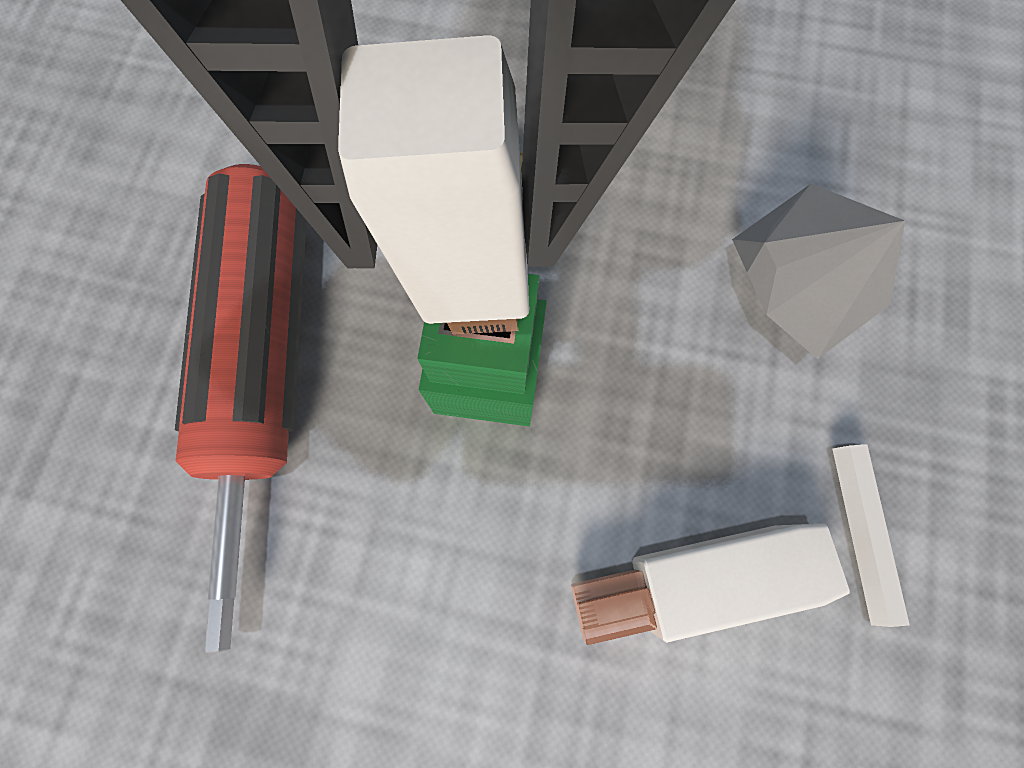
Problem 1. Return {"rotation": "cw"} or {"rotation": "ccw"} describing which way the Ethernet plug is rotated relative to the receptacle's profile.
{"rotation": "ccw"}
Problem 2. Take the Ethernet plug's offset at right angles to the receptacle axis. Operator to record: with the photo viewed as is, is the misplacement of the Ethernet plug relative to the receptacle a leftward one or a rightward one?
Rightward
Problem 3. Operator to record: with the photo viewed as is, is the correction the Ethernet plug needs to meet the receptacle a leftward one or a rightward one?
Leftward
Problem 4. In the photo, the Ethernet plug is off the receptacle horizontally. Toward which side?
The right side
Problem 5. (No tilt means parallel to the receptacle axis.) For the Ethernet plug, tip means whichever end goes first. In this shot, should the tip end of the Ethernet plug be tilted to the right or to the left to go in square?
It should be tilted to the left.
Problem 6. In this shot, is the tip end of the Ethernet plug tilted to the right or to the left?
It's tilted to the right.
